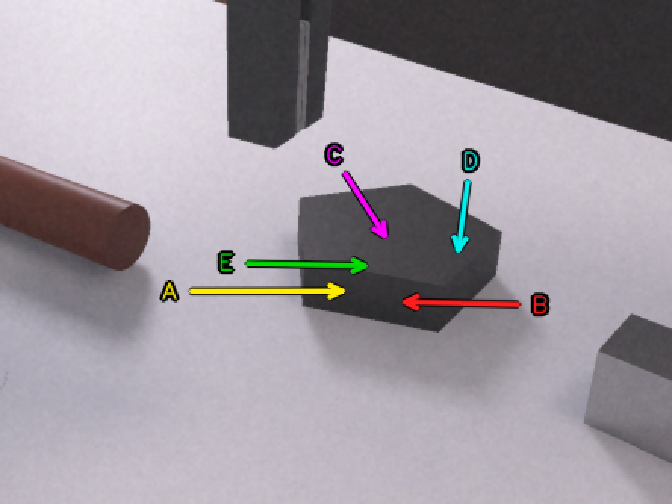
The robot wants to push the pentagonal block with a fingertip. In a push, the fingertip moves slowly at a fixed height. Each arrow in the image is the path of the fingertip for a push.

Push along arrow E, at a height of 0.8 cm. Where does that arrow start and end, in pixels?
From (248, 263) to (364, 265)

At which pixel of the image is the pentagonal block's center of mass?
(389, 251)

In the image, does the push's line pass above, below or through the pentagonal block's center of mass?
Below it

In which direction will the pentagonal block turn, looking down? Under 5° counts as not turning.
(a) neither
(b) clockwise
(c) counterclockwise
c
